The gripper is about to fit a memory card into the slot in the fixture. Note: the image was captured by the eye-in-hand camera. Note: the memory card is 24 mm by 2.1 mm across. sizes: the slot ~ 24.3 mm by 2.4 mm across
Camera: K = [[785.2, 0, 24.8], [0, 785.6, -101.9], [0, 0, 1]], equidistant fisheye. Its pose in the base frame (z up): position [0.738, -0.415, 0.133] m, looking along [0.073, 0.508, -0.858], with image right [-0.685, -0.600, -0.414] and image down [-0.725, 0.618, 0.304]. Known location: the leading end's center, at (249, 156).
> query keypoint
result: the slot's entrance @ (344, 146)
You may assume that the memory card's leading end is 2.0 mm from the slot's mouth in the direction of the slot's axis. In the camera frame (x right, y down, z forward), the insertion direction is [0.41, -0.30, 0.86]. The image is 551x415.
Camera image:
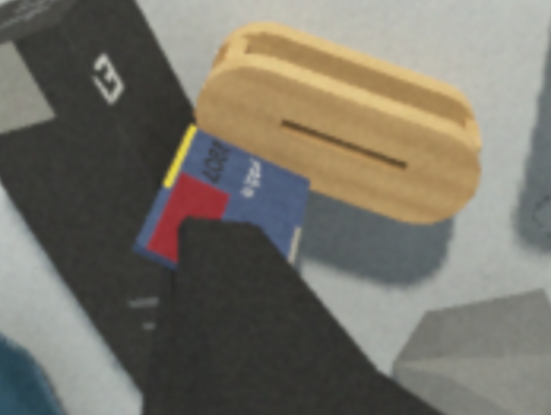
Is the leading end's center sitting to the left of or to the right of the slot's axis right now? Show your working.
Leading end at (249, 156), slot at (344, 146)
Gap along the axis ≈ 2.0 mm
Pushed straight in, it lands at (251, 150)
Its miss has a component of 90.2 px to the left
Scale that way ≈ 5.54 px/mm
Offset = 90.2 / 5.54 = 16.3 mm
Final answer: Left
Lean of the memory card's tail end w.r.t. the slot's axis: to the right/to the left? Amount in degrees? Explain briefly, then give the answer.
Leading end at (249, 156)
10 mm back along its center line: (238, 190)
If it were straight, that would be at (238, 190)
The difference has a component of 0.0 px to the right
At about 5.88 px/mm, that's 0.0 / 5.88 = 0.0 mm
Its tail end leans asin(0.0 / 10) = 0° that way
Final answer: 0°
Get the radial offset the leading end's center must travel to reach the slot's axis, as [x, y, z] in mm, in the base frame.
[-9.3, -14.1, 0.0]
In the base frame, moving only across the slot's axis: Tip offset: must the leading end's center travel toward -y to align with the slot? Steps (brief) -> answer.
Move to the right ≈ 16.3 mm, along [-0.75, -0.66, 0.00]
Move further from the camera ≈ -4.5 mm, along [-0.66, 0.75, 0.00]
y: 16.3 × -0.66 + -4.5 × 0.75 = -14.1 mm
Final answer: Yes
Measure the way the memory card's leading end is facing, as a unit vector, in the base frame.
[0.00, 0.00, -1.00]
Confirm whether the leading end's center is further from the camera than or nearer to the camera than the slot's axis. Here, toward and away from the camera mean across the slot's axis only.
Further
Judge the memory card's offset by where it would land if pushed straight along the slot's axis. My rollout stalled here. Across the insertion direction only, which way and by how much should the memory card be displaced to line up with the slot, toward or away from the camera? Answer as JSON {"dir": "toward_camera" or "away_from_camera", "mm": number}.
{"dir": "toward_camera", "mm": 4.5}
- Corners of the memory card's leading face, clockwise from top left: (191, 124), (310, 179), (305, 187), (186, 132)
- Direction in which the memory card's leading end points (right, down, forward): [0.41, -0.30, 0.86]
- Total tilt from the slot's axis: 0°
